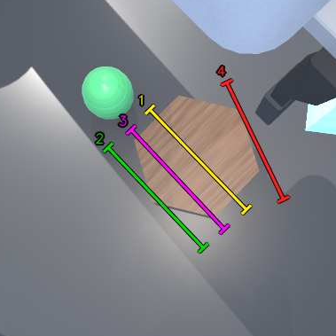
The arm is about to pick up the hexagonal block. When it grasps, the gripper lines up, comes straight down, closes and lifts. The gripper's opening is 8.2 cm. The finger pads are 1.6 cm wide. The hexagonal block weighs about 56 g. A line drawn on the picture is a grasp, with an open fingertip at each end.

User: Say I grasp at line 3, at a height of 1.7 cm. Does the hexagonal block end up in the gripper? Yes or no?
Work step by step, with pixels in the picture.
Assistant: Open fingertips: (131, 129) and (224, 229)
Way in: clear.
The fingers overlap it by 1.0 cm from their tips.
Width at the pads: 6.3 cm
Once gripped, the pads press on it head-on.
Weight: about 56 g
Center of mass: (196, 160), 1.7 cm horizontally from the middle of where it's gripped
The pads can hold that.
Answer: Yes
